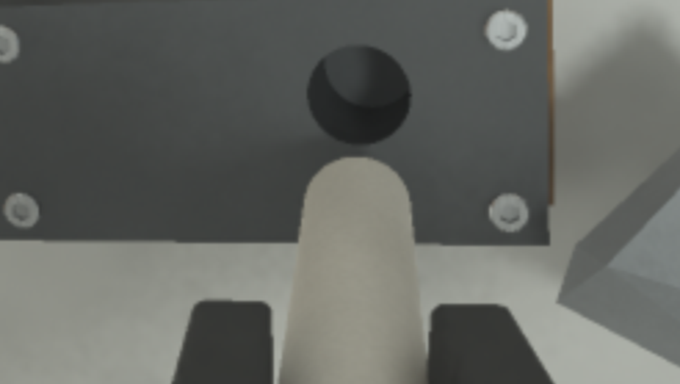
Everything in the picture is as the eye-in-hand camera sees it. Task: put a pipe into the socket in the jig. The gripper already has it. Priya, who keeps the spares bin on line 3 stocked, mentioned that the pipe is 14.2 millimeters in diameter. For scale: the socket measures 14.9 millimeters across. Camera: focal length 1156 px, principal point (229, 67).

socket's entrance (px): (358, 95)
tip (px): (357, 207)
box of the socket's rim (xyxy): [307, 45, 410, 144]
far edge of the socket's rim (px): (344, 142)
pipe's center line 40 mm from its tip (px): (354, 345)
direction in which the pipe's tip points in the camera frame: [0.11, -0.23, 0.97]
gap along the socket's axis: 12.9 mm
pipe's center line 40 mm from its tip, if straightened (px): (319, 344)
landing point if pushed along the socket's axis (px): (365, 176)
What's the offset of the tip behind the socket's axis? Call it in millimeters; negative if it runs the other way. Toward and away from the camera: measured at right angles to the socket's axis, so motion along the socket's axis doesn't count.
11.3
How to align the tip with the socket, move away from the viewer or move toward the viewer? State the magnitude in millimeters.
toward, 11.3 mm
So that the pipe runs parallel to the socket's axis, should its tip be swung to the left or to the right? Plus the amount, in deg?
right, 5 degrees
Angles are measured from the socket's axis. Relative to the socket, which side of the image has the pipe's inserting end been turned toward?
Left
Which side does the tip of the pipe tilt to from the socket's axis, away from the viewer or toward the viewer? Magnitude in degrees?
away, 1 degree
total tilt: 5 degrees
